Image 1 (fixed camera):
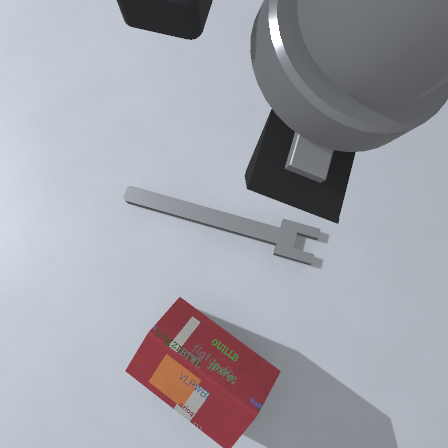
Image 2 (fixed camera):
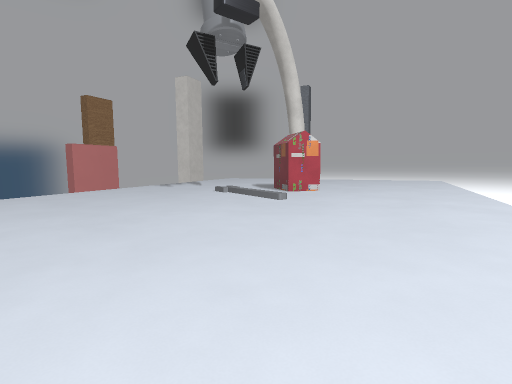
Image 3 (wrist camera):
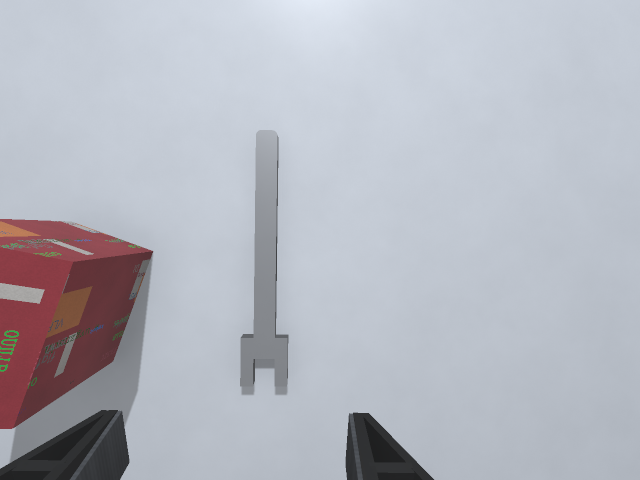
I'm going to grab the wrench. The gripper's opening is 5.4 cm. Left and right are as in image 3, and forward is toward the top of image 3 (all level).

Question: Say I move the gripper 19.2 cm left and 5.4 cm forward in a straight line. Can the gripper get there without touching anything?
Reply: Yes
